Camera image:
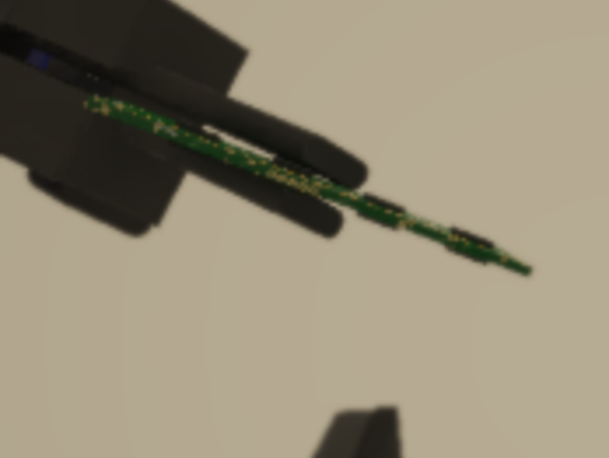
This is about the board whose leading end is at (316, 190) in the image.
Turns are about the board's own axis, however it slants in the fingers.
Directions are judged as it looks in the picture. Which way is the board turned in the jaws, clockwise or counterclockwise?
Counterclockwise
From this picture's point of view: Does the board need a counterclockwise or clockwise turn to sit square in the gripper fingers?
Clockwise
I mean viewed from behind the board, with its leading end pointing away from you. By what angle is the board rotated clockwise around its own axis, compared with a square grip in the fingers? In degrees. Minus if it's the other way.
+6
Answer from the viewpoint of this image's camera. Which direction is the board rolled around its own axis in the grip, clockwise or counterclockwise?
Counterclockwise
